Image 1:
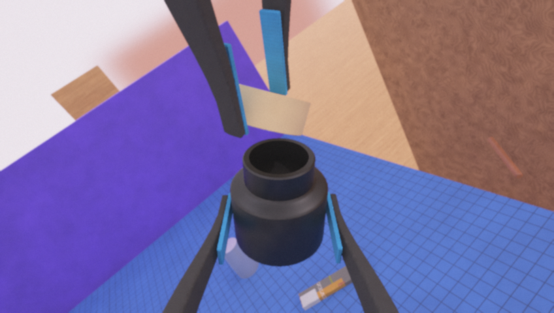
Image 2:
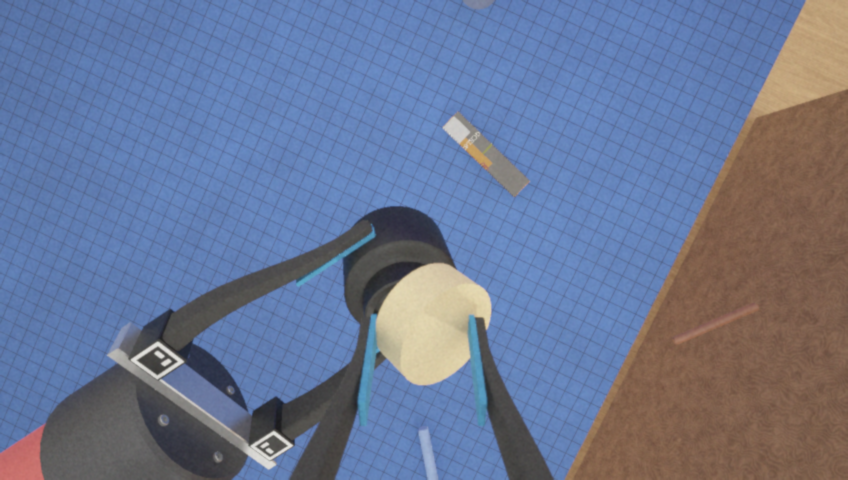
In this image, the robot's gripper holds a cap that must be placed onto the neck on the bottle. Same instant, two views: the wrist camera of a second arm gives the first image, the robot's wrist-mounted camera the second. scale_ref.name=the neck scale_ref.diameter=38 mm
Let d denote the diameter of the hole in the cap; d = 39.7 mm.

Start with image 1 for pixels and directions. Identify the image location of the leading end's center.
(261, 124)

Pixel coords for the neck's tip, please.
(278, 156)

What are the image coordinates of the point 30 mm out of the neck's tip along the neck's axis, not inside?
(278, 103)

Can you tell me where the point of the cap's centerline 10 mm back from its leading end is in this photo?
(266, 105)

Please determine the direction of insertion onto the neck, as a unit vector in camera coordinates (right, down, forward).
[0.00, 0.83, 0.56]

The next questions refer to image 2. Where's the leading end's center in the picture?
(421, 312)

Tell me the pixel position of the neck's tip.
(408, 316)

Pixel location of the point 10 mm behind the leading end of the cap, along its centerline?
(437, 325)

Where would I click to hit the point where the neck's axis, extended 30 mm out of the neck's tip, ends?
(419, 365)

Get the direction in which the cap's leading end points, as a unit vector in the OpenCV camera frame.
[-0.61, -0.40, 0.68]

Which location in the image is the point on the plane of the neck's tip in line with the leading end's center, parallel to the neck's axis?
(415, 292)

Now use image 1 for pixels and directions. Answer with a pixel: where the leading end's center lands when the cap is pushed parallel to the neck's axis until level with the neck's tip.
(262, 146)

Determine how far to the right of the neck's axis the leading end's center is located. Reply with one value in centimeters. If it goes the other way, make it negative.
-0.85

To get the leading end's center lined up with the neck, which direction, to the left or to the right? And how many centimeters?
right, 0.85 cm

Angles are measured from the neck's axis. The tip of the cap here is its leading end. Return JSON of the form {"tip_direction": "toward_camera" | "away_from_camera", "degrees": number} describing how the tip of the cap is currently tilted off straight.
{"tip_direction": "toward_camera", "degrees": 23}

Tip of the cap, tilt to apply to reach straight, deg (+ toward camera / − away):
-23°

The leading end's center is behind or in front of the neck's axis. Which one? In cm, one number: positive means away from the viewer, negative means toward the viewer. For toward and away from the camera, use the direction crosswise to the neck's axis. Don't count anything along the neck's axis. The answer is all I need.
0.94

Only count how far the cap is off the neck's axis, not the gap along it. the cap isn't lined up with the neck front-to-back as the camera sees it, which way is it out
back, away from the camera

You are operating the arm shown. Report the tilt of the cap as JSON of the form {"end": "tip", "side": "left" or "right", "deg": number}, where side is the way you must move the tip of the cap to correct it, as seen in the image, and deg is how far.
{"end": "tip", "side": "right", "deg": 16}

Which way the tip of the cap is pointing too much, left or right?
It points too much to the left.

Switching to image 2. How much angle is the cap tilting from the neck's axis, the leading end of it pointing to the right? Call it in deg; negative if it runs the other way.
-27

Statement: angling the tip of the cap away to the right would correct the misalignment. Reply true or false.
true

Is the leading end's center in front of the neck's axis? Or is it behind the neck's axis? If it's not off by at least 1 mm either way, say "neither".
in front

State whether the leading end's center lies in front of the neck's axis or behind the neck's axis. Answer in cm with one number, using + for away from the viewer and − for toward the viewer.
-1.15
